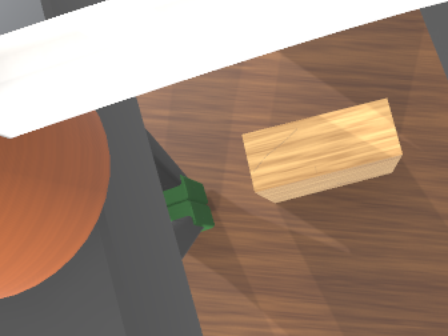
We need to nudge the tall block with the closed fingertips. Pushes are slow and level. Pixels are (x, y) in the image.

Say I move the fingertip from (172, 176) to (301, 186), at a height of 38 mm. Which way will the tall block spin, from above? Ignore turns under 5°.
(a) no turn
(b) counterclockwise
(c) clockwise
b
